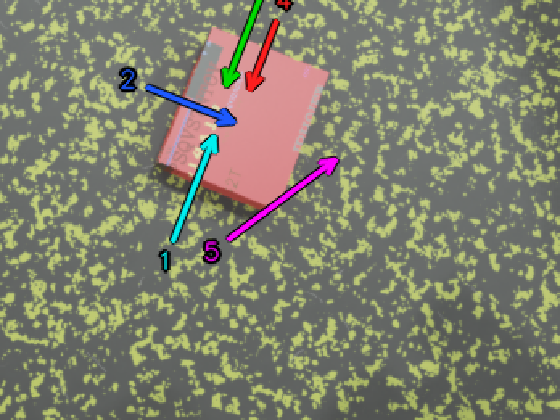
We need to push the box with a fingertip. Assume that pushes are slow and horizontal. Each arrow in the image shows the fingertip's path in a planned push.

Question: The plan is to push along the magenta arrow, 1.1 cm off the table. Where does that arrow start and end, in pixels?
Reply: From (229, 238) to (335, 159)

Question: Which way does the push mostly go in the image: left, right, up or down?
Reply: right

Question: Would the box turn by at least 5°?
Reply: Yes.
